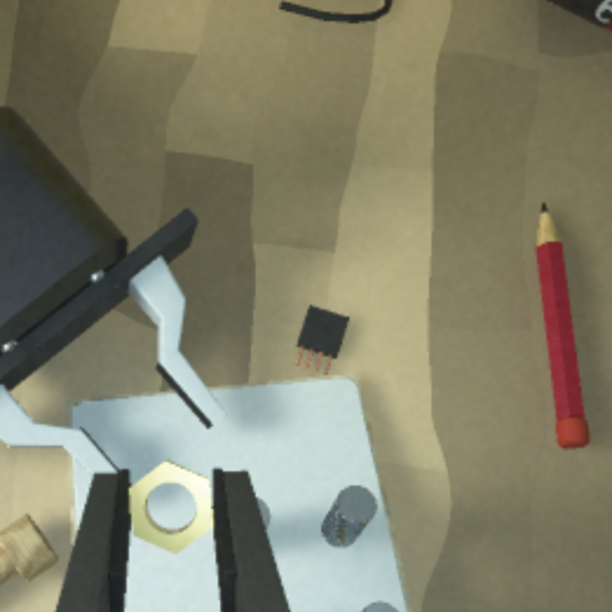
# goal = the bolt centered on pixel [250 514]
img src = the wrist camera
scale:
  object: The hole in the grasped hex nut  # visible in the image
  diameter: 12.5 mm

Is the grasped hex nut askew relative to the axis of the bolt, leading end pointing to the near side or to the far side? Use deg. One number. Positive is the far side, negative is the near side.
24

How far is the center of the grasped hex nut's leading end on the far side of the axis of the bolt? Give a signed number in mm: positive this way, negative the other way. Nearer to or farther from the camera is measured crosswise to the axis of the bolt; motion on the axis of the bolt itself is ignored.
-10

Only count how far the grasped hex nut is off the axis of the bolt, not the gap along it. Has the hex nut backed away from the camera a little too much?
No

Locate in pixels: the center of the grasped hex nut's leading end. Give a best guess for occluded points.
(172, 504)

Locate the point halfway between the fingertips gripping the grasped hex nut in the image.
(171, 492)

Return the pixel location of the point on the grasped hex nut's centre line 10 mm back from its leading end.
(170, 507)

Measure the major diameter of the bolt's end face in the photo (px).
40 px

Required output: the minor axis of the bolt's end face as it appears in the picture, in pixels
38 px

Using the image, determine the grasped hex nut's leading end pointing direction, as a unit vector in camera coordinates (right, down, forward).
[0.02, 0.00, 1.00]

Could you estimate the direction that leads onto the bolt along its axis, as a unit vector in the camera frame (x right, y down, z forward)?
[-0.02, 0.40, 0.91]

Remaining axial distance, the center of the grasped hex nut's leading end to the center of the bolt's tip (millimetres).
28 mm

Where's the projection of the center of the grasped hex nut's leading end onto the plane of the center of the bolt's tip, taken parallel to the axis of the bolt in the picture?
(172, 535)

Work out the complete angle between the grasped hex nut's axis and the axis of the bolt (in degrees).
24°
